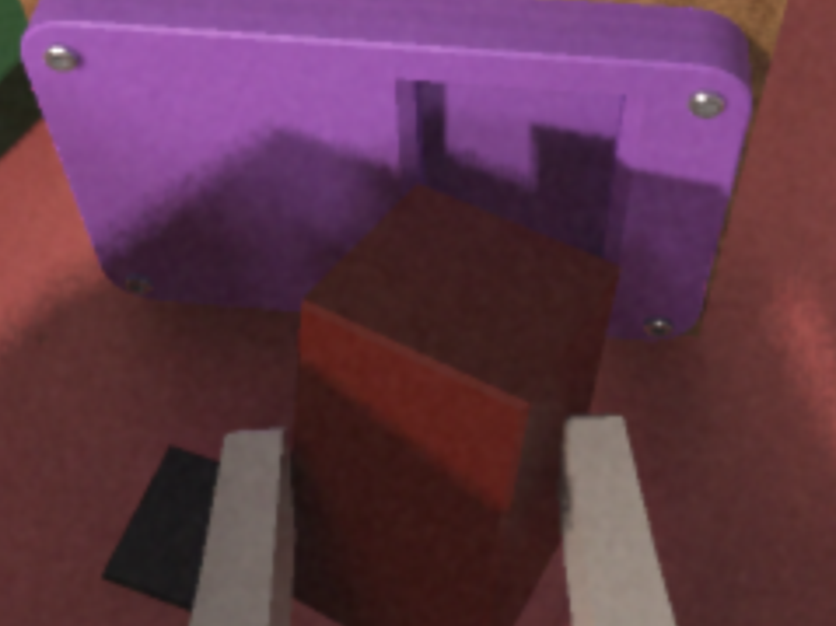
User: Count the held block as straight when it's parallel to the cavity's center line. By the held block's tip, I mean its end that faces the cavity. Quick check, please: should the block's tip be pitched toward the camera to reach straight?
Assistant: Yes
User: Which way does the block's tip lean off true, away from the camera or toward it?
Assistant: Away
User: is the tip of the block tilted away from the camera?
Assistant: yes
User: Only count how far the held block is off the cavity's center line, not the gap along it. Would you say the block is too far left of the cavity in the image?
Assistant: Yes
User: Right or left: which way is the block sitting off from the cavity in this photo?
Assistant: left
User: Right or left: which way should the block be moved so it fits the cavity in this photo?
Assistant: right
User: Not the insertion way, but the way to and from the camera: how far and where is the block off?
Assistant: 1.8 mm too close to the camera
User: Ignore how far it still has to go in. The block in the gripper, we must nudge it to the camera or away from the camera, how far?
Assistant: Away from the camera, 1.8 mm.
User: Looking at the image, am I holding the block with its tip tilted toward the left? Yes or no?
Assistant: No
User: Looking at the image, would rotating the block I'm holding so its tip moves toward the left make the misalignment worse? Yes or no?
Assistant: No
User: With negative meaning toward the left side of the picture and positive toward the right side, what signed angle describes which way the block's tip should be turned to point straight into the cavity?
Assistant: -23°
